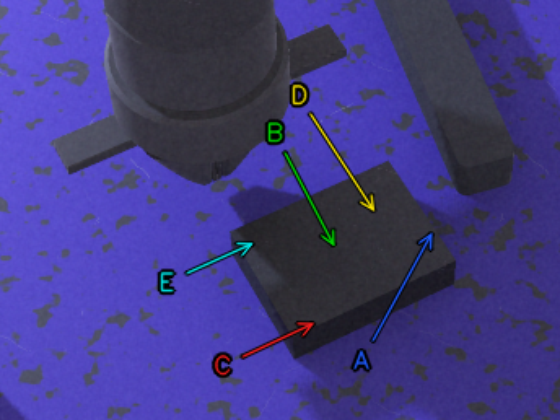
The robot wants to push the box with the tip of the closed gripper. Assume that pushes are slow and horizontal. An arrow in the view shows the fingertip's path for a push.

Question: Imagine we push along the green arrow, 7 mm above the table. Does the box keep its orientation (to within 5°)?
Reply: Yes.
